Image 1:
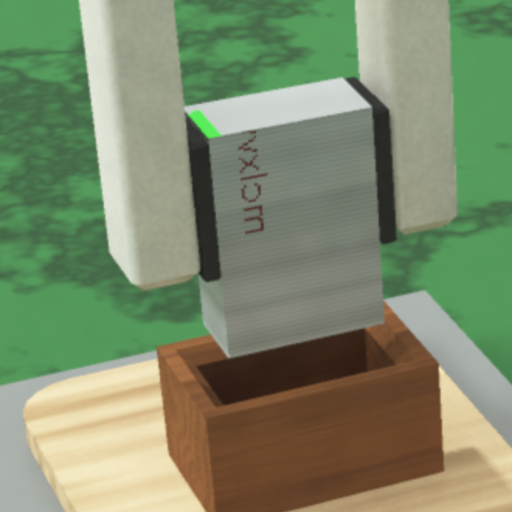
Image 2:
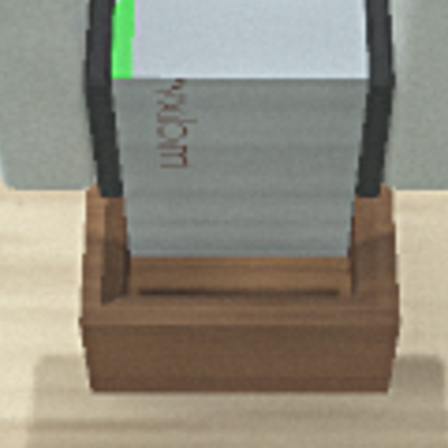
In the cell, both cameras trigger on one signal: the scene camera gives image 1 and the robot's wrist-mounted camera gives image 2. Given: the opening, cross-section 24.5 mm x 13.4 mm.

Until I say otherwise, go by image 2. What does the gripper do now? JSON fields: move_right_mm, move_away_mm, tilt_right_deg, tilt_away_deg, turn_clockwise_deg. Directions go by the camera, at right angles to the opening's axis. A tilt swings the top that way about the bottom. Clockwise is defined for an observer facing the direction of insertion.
{"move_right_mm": 0.1, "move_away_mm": 0.2, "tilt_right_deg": 0, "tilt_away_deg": 0, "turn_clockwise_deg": 0}
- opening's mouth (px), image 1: (296,354)
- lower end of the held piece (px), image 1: (293,323)
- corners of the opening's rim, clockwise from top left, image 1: (194,353), (363,314), (399,356), (225,397)
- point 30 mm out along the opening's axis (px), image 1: (280,152)
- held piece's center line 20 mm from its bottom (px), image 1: (283,188)
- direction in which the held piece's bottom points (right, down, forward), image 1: [0.00, 0.86, 0.51]
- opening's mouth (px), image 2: (239,231)
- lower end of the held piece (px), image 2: (238,209)
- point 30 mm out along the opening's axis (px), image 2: (239,67)
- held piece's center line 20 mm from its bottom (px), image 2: (239,101)
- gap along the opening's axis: 5 mm
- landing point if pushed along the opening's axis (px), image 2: (238,233)
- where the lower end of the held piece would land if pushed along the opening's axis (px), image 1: (296,355)

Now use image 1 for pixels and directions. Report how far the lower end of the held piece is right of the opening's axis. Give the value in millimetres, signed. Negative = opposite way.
0
